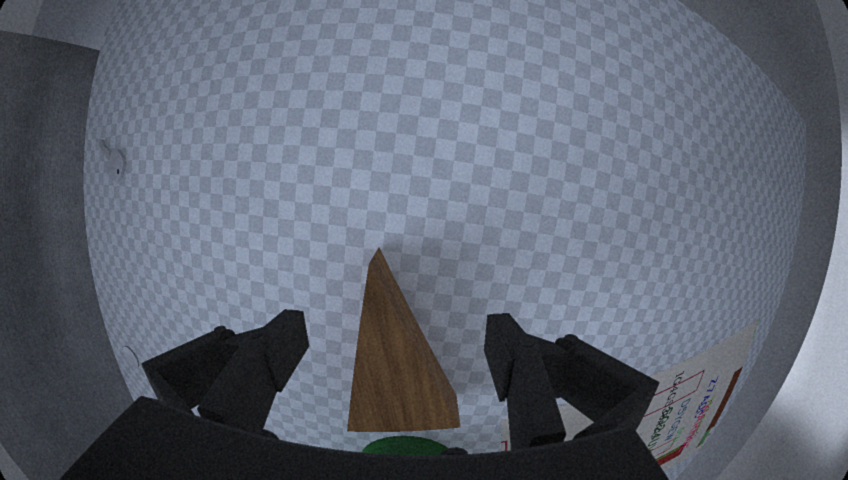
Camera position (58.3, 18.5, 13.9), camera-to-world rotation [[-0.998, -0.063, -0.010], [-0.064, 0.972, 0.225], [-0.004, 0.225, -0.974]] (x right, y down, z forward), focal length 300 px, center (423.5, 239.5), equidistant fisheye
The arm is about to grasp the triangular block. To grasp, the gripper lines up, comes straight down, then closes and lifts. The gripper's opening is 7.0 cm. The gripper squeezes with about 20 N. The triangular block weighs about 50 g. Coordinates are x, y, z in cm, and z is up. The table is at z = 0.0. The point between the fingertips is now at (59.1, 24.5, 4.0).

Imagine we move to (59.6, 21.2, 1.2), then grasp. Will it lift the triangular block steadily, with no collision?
No.

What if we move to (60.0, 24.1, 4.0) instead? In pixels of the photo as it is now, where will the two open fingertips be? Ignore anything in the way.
(287, 316) and (465, 321)

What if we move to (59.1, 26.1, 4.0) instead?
(310, 360) and (479, 365)

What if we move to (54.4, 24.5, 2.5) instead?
(425, 321) and (575, 315)
